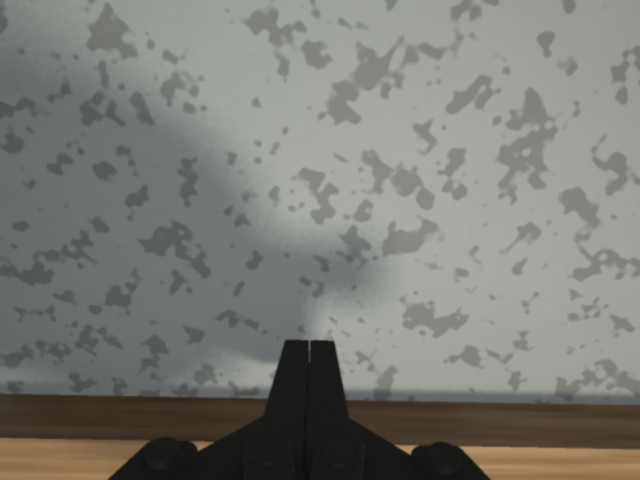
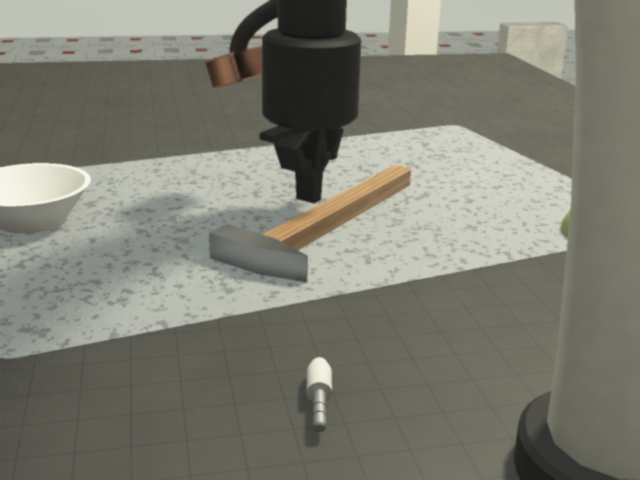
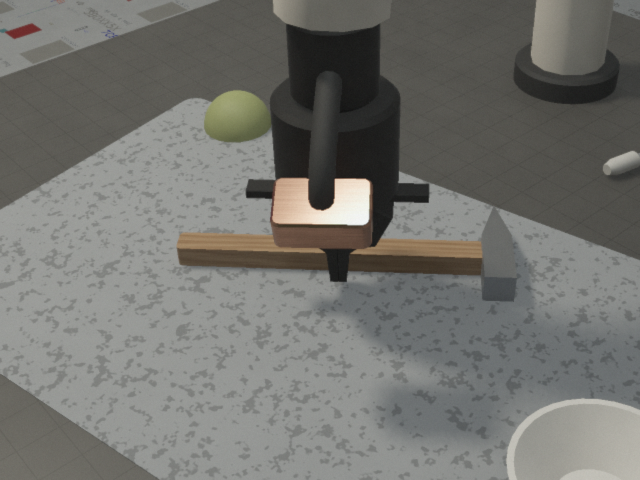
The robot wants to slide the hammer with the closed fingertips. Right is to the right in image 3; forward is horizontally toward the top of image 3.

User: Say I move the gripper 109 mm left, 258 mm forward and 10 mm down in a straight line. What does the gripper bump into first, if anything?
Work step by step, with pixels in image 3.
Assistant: Path of the gripper's tip: (339, 273) to (211, 97)
Height above the table: 12 mm to 2 mm
After 10 mm, a finger hits the hammer at (333, 256).
Answer: The hammer
